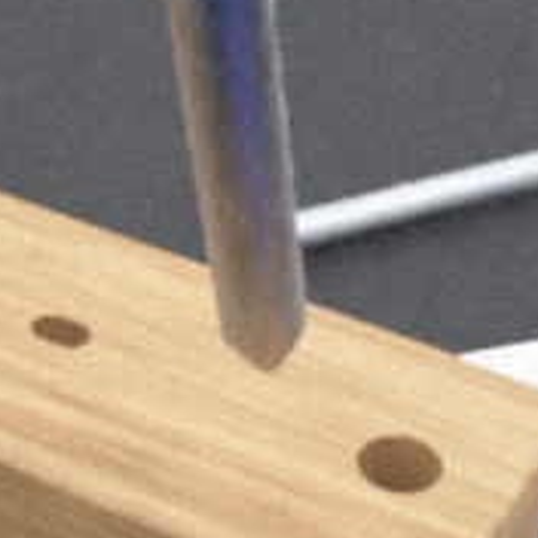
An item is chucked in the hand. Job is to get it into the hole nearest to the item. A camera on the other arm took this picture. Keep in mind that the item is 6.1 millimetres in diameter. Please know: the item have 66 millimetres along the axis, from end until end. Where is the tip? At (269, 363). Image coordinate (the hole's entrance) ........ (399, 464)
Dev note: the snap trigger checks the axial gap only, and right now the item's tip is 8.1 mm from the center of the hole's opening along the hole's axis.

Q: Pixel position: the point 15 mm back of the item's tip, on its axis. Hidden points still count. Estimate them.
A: (245, 190)

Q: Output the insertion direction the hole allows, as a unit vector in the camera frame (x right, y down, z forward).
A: [0.02, 0.68, 0.73]

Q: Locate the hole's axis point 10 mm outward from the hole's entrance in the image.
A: (420, 359)

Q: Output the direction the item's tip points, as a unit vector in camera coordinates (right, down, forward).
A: [0.20, 0.64, 0.74]

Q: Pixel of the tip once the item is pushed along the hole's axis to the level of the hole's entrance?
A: (259, 446)

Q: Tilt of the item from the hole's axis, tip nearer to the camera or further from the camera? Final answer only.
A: Further

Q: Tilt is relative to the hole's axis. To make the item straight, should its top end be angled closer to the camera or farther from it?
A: It should be angled farther from the camera.

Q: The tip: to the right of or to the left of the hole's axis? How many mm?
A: 10 mm left

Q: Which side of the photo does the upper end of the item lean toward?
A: The left.
